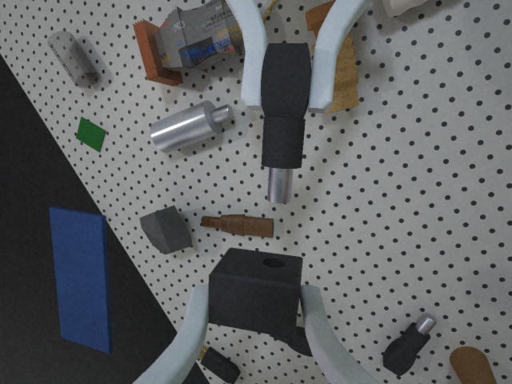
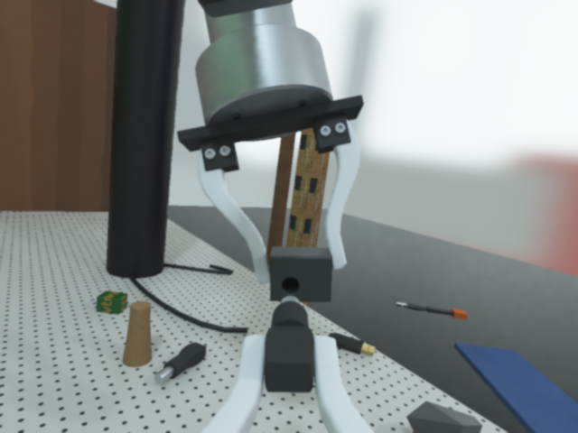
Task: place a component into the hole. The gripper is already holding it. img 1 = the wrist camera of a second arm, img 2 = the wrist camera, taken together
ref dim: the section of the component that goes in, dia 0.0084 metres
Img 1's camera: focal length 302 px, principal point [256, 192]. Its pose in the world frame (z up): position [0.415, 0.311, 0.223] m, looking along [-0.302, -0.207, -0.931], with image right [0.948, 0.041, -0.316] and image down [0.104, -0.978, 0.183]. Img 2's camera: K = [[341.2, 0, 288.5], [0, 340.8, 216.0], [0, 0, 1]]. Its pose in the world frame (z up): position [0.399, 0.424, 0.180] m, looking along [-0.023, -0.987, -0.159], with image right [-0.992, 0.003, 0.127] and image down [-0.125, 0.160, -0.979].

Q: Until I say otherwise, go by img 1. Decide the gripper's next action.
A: It's lined up and straight, so push it straight in.

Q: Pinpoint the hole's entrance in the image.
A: [274, 262]

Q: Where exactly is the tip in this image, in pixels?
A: [278, 200]

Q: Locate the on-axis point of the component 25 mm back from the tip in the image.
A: [283, 129]

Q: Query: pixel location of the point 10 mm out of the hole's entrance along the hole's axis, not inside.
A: [276, 236]

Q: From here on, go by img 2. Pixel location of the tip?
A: [290, 305]

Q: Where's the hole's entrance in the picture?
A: [290, 285]

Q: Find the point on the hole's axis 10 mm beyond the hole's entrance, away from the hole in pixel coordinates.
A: [290, 293]

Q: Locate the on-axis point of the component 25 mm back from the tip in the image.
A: [289, 333]

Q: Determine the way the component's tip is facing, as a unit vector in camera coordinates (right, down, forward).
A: [0.01, -0.14, 0.99]

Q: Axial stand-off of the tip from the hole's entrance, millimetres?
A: 23.7 mm

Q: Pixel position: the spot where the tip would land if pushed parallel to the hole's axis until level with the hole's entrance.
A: [290, 285]

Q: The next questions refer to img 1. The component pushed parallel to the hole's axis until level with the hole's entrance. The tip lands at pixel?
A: [274, 262]
